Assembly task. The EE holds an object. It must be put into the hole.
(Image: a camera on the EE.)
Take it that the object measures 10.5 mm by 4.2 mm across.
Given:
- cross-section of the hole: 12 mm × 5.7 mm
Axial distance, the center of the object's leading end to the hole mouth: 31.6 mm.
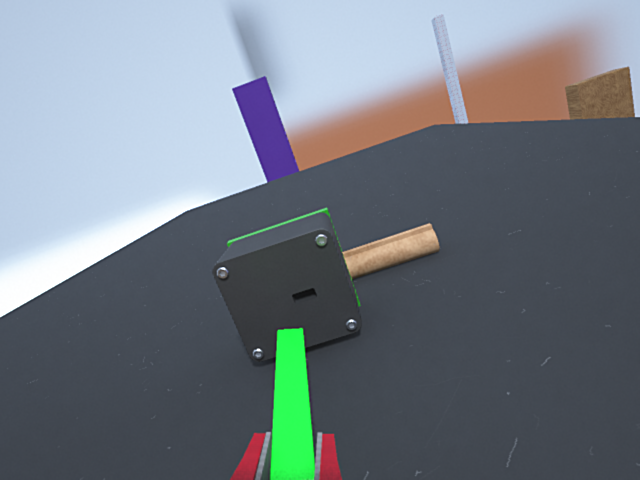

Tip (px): (290, 333)
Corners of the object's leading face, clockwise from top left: (277, 329), (302, 328), (303, 337), (278, 339)

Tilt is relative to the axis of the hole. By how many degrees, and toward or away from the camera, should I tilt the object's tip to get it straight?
3 degrees, toward the camera.

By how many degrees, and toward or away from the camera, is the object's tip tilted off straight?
3 degrees, away from the camera.

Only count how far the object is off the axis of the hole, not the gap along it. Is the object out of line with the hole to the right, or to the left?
left

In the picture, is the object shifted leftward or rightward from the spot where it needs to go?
It's shifted leftward.

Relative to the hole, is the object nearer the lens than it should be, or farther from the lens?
Farther

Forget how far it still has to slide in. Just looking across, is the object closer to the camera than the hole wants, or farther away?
farther away

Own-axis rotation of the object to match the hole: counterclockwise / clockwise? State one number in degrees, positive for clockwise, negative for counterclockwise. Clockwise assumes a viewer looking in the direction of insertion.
-17
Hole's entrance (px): (304, 296)
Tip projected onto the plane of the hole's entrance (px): (295, 302)

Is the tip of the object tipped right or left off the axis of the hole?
Left
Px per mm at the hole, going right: 2.0
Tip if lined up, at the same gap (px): (301, 326)
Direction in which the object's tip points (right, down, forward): [-0.09, -0.23, 0.97]
